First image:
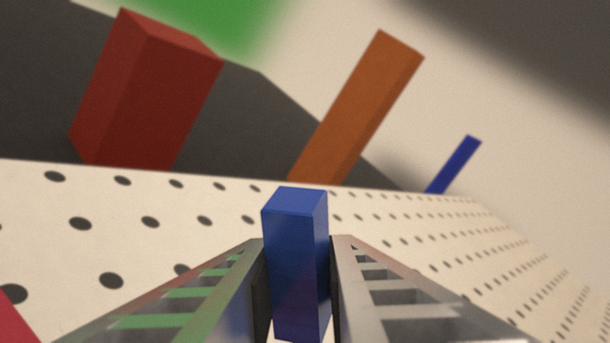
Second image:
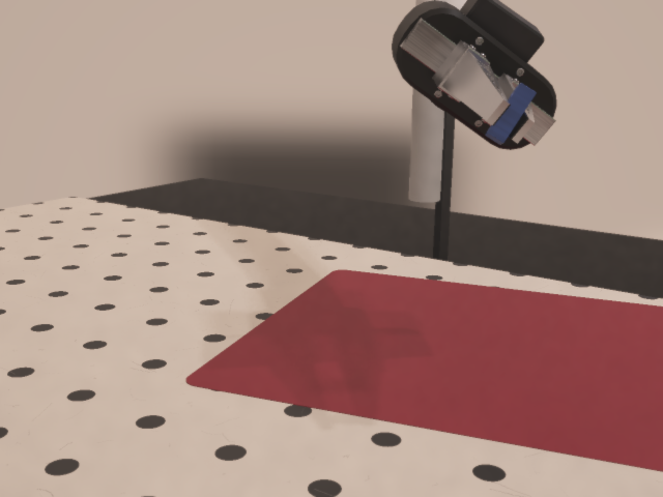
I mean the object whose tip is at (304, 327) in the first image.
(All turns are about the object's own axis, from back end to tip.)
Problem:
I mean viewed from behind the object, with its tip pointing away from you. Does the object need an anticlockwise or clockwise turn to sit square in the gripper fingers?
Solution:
Anticlockwise
